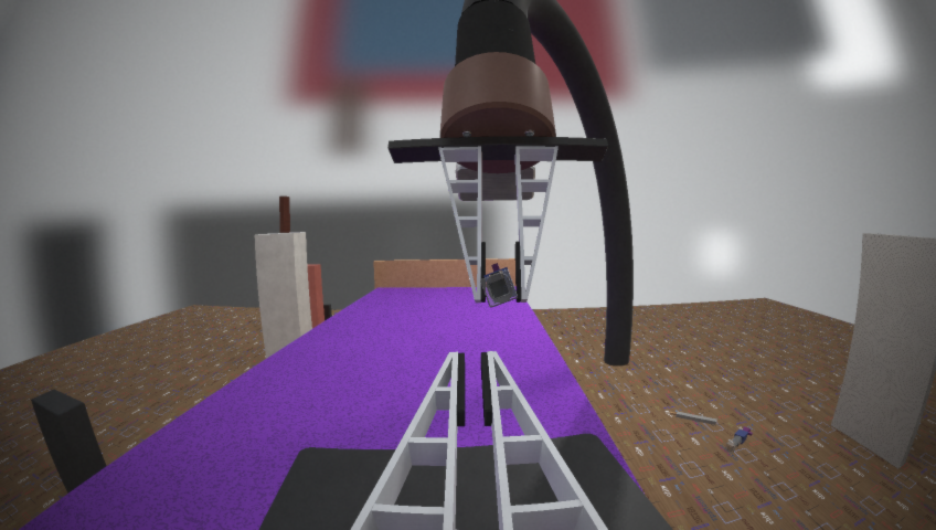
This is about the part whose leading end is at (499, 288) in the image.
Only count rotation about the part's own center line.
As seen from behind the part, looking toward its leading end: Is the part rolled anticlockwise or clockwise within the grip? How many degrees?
20 deg clockwise
